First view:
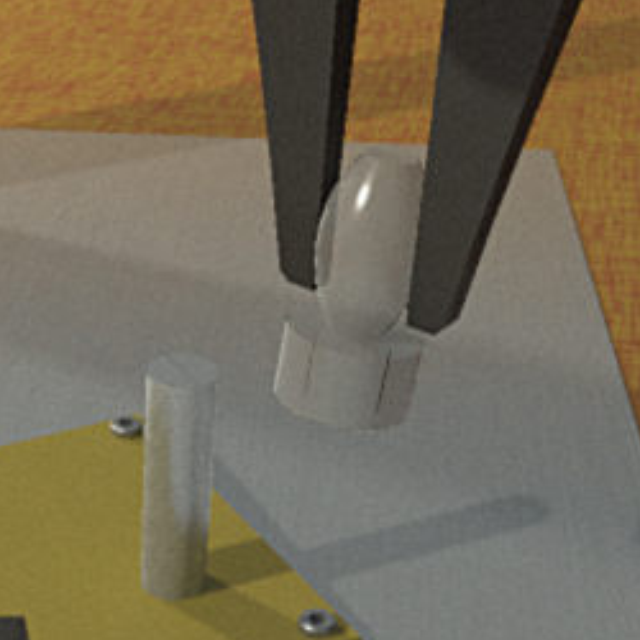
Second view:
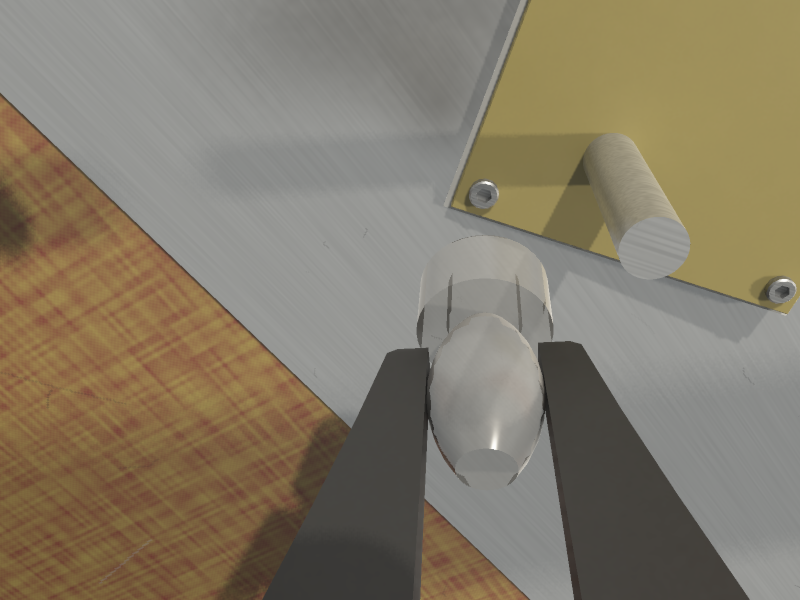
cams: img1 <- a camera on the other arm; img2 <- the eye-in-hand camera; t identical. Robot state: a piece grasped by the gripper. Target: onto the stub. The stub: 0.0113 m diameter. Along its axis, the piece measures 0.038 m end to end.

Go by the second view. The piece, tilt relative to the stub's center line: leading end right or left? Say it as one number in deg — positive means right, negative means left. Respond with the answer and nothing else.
+3
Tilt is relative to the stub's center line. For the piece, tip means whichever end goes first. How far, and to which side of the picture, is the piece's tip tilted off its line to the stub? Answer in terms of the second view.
3° to the right
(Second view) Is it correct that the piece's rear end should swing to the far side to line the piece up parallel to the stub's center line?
No
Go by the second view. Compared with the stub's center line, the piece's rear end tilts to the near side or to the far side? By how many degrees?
Far side, 7°
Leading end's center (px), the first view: (341, 400)
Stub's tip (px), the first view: (182, 370)
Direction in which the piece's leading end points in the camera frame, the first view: [-0.16, 0.87, 0.47]
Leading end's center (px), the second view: (483, 287)
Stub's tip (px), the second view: (654, 248)
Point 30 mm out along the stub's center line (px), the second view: (705, 353)
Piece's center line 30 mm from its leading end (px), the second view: (485, 423)
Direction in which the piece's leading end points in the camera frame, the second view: [0.07, -0.61, 0.79]
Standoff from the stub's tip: 4 mm
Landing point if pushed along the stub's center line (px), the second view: (482, 275)
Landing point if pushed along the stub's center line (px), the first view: (338, 423)
